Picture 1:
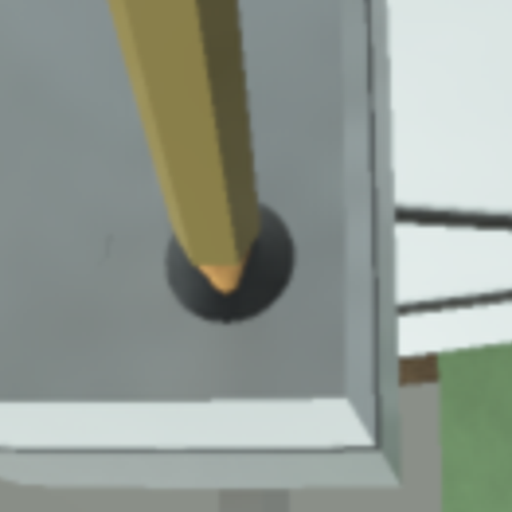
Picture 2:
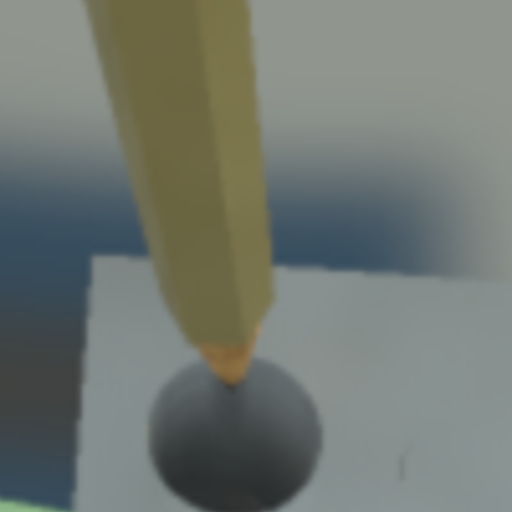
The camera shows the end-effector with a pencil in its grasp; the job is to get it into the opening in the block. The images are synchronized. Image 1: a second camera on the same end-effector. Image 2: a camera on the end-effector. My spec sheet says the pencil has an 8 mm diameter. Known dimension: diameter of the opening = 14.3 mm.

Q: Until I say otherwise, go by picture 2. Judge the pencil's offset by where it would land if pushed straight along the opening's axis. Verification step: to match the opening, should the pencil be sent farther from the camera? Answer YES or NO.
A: NO

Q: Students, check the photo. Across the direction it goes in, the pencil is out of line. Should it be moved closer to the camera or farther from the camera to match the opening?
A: Closer

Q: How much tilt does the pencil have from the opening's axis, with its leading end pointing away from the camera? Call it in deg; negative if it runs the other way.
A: 4

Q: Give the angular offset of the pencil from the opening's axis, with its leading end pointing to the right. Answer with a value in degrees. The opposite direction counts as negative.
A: 8

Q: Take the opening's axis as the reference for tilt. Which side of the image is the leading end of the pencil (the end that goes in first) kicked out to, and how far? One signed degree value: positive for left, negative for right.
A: -8°

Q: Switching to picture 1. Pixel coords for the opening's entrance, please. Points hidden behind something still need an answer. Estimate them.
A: [229, 259]

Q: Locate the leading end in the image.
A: [229, 293]

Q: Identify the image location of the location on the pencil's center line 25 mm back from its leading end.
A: [211, 200]

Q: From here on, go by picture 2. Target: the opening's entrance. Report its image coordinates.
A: [234, 434]

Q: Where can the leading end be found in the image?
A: [234, 388]

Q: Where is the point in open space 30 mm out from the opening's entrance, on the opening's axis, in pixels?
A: [274, 265]

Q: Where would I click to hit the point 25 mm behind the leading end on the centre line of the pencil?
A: [211, 259]

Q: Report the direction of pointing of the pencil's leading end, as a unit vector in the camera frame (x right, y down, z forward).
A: [0.02, 0.39, 0.92]

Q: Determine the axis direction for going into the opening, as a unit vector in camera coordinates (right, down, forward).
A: [-0.13, 0.43, 0.89]

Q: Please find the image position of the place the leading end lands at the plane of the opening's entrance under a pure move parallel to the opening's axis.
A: [234, 389]

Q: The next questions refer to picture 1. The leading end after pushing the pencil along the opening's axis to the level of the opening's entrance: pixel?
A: [229, 294]

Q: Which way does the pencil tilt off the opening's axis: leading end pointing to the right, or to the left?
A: Left

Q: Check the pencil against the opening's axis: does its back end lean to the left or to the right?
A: Right
